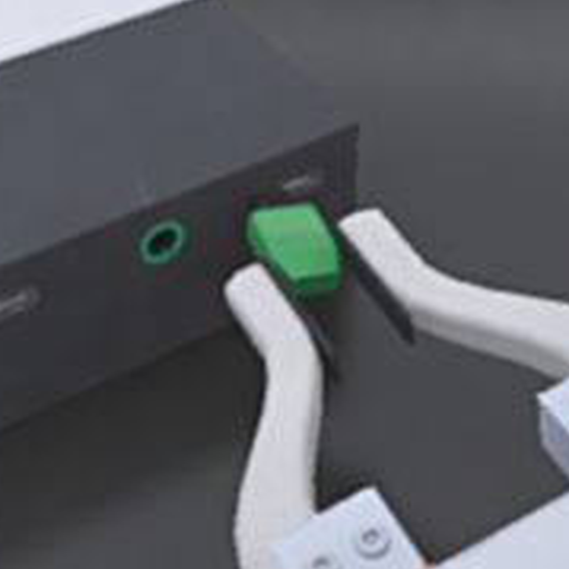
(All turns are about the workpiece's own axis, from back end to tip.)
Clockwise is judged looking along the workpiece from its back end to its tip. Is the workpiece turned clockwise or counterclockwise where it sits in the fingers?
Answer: clockwise

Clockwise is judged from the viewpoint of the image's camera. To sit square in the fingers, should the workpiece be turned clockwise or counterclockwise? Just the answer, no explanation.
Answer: counterclockwise

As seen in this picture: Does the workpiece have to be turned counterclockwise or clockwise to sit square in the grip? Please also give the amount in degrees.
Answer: 19 deg counterclockwise

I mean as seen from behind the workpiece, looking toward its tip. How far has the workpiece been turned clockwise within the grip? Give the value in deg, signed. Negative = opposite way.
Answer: +19
